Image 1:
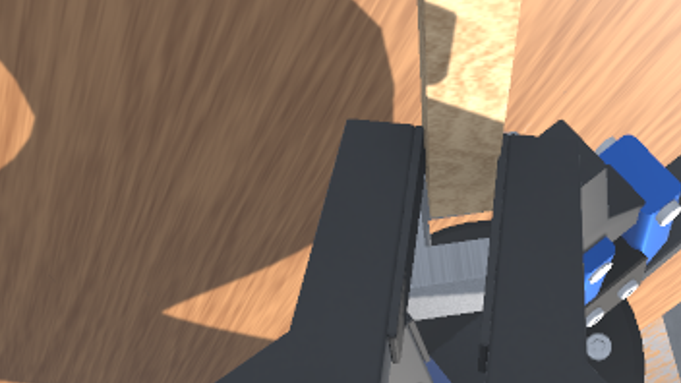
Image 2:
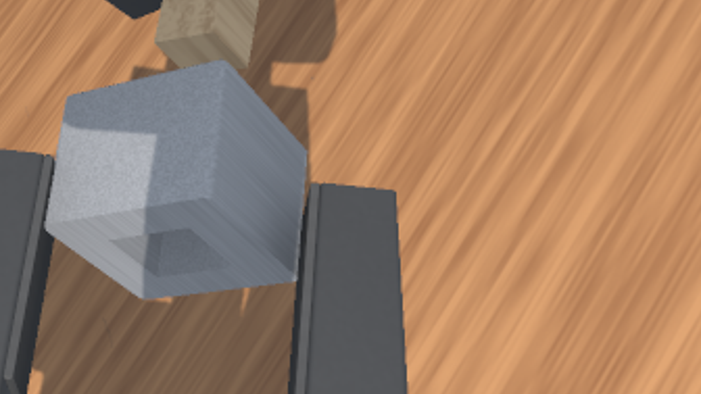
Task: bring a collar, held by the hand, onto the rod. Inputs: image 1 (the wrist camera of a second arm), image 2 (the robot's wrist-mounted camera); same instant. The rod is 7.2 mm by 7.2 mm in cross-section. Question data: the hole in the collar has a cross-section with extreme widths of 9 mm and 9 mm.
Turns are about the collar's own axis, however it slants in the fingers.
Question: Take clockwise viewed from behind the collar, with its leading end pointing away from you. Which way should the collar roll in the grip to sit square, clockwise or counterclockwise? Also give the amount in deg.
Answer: 31° clockwise

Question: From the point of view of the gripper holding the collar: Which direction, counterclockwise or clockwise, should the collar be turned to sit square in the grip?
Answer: Clockwise
